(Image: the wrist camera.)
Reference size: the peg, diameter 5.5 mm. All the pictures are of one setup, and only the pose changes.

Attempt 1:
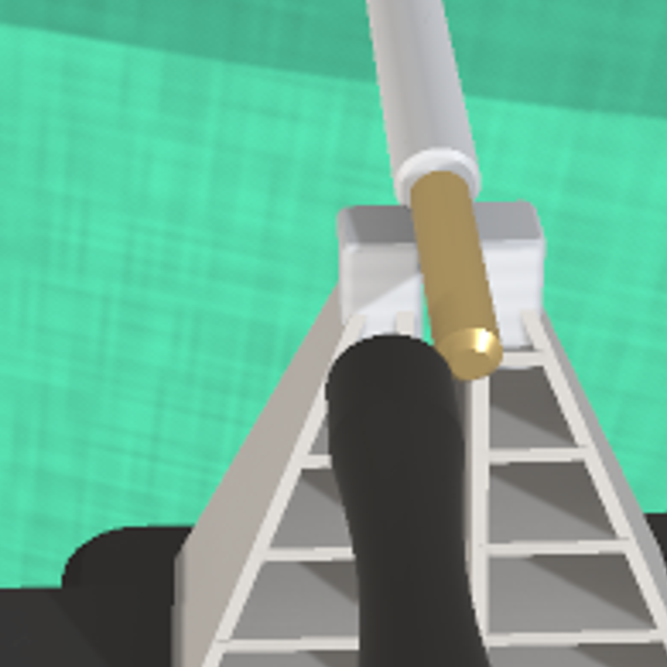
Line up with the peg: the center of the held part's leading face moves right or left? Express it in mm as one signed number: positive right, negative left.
6.8
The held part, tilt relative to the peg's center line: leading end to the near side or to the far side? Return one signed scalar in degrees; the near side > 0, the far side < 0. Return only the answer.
-7
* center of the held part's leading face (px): (389, 386)
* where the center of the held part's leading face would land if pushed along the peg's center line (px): (388, 380)
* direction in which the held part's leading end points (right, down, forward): [0.03, -0.44, 0.90]

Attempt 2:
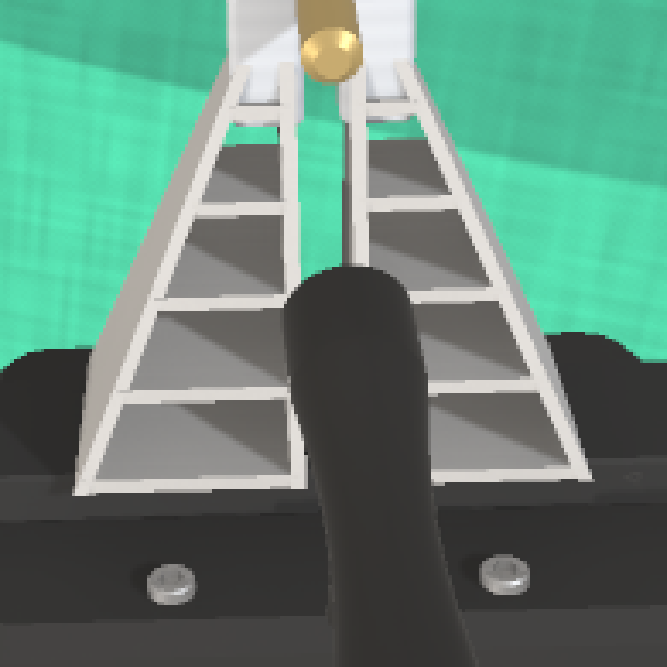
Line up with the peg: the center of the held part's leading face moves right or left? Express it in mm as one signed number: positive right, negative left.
1.4
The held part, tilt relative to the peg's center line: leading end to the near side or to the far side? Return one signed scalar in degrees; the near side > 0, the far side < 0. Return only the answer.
5
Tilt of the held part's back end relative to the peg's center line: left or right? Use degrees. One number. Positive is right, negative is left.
2
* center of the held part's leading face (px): (347, 314)
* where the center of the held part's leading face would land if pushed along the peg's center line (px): (329, 167)
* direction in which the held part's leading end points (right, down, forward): [-0.03, -0.55, 0.83]

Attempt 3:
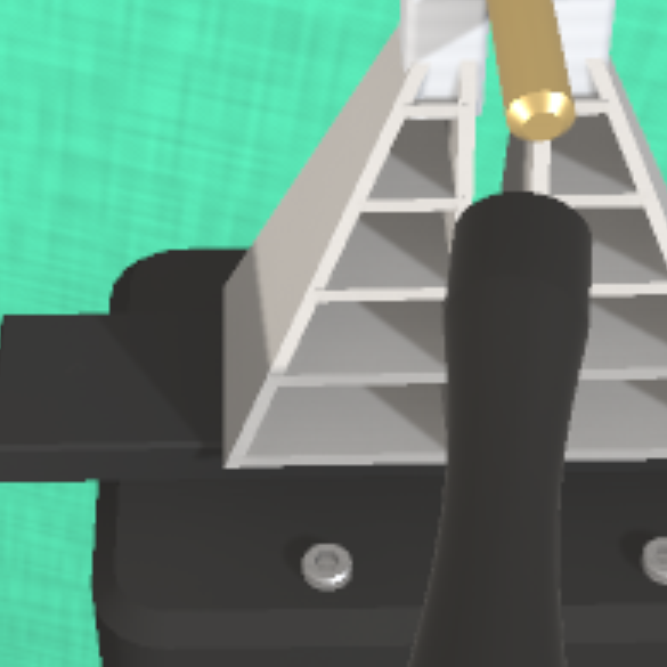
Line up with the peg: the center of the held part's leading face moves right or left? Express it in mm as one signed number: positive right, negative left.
3.0
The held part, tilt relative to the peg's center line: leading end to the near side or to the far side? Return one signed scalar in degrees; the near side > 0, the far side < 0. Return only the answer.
-3
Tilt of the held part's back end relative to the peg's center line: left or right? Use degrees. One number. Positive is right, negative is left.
-10
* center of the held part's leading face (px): (522, 237)
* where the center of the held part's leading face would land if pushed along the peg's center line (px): (506, 140)
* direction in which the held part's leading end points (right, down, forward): [0.19, -0.68, 0.71]

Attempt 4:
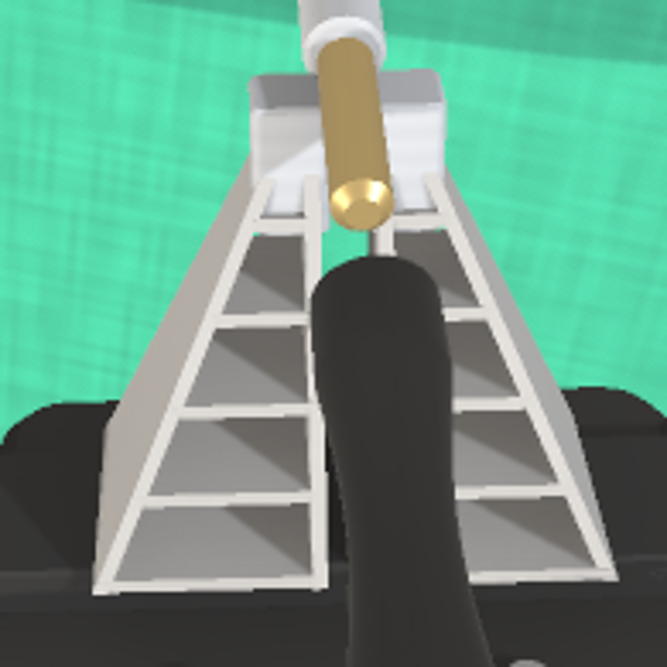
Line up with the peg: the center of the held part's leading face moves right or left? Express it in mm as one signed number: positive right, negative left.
-0.1
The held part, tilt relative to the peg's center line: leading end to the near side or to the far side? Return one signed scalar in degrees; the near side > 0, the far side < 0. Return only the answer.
0
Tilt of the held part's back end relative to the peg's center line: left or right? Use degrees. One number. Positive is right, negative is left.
0
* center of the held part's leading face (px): (374, 304)
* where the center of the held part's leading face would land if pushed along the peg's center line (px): (364, 214)
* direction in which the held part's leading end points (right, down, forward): [0.01, -0.57, 0.82]
